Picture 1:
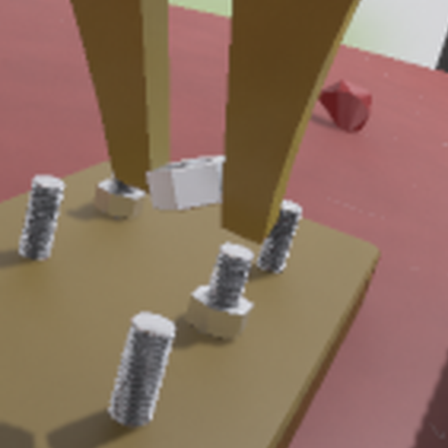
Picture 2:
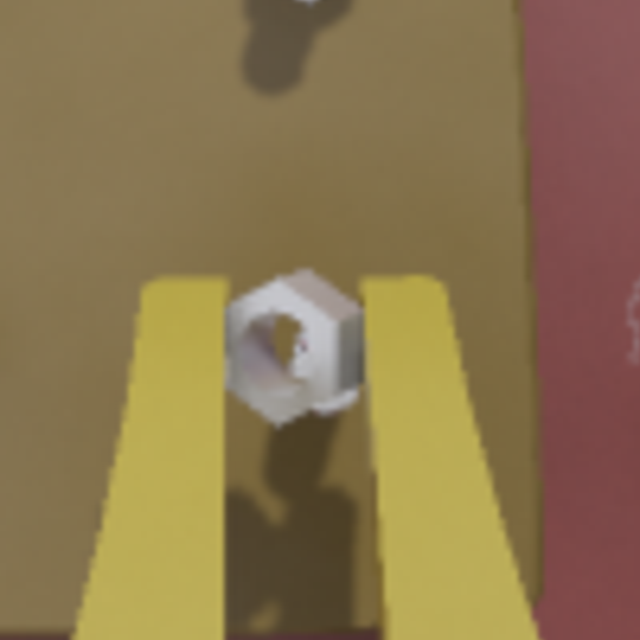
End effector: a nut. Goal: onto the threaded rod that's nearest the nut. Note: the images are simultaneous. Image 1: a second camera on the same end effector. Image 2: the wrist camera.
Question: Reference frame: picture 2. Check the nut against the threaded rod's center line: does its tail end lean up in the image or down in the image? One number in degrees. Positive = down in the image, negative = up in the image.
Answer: 1.8
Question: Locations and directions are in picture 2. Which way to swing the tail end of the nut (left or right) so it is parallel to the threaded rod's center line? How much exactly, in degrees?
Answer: Right, 26.1°
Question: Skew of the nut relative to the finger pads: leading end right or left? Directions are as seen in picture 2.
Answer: Right
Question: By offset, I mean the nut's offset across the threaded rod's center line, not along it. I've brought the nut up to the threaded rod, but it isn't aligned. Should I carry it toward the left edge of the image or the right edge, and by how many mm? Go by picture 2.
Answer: The right edge, 1.0 mm
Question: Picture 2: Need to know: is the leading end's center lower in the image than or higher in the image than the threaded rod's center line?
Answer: Higher
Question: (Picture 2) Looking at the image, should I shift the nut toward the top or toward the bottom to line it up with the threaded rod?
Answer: Shift it toward the bottom of the image.
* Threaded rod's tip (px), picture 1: (154, 323)
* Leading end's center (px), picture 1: (195, 202)
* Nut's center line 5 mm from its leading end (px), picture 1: (188, 164)
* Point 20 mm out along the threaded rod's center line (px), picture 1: (194, 178)
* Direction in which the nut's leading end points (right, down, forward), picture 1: [0.16, 0.94, 0.30]
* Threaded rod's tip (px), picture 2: (324, 380)
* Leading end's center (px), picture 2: (309, 340)
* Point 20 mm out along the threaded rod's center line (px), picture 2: (320, 432)
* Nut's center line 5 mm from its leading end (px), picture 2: (277, 352)
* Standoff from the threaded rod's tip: 15.2 mm
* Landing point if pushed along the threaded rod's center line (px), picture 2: (313, 309)
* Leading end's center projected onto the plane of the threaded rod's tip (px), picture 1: (166, 306)
